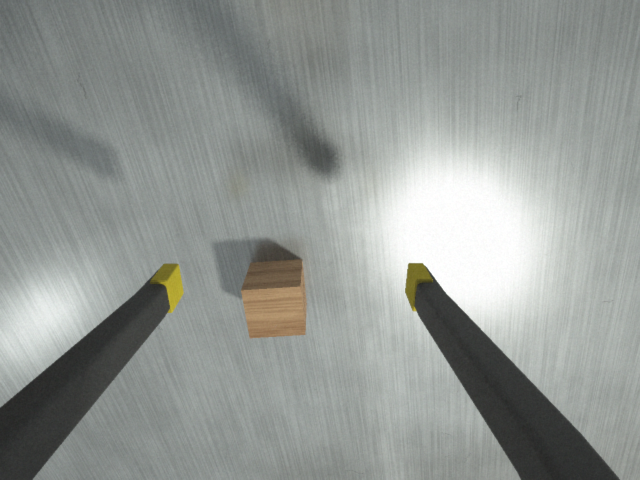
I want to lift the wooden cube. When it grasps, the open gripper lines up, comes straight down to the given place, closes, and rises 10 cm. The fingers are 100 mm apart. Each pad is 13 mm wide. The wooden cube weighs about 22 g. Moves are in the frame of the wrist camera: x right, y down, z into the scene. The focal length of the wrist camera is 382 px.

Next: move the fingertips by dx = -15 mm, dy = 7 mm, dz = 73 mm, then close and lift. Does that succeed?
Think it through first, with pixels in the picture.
Open fingertips: [199, 278] and [356, 277]
Their height above the table: 3 mm
Way in: clear.
The fingers overlap it by 30 mm from their tips.
Width at the pads: 33 mm
Once gripped, the pads press on it head-on.
Weight: about 22 g
Center of mass: [276, 297], 6 mm horizontally from the middle of where it's gripped
The pads can hold that.
Answer: Yes

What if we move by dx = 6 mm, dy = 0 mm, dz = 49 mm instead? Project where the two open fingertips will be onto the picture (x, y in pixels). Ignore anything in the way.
[222, 270] and [396, 269]

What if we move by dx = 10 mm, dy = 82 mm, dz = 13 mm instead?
[211, 446] and [420, 445]

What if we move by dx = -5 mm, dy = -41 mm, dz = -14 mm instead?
[157, 182] and [401, 181]
